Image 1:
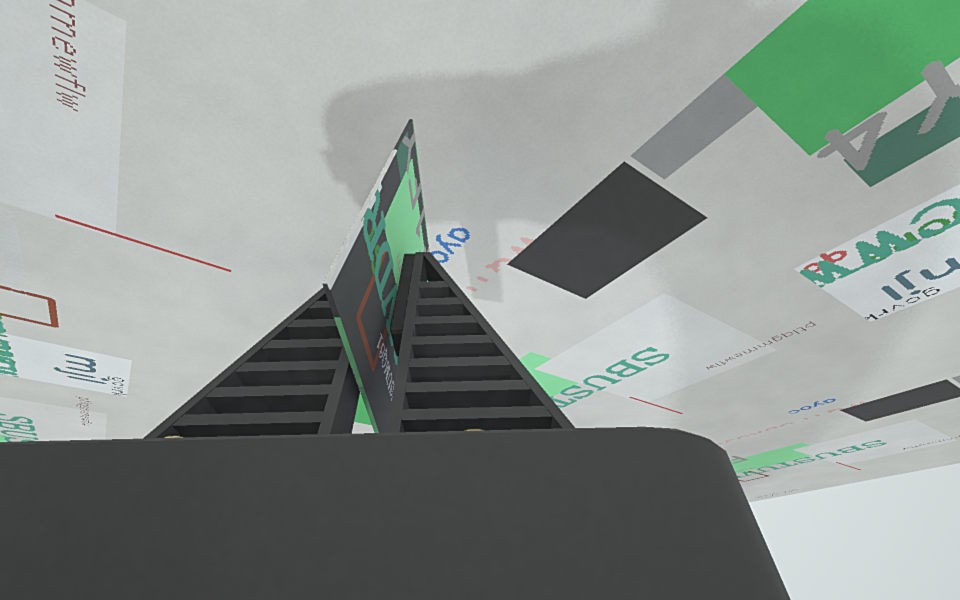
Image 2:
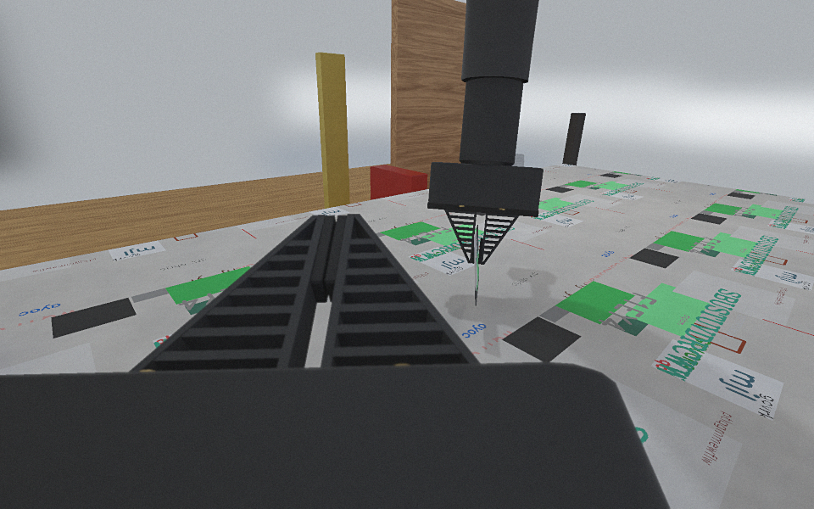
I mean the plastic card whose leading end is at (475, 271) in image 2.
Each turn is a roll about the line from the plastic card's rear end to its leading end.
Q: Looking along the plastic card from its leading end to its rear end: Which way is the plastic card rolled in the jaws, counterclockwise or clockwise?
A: Counterclockwise
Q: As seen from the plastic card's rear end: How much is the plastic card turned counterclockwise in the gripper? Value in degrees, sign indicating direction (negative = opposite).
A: -6
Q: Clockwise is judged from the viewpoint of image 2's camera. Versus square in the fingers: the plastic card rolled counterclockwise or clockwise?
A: Counterclockwise
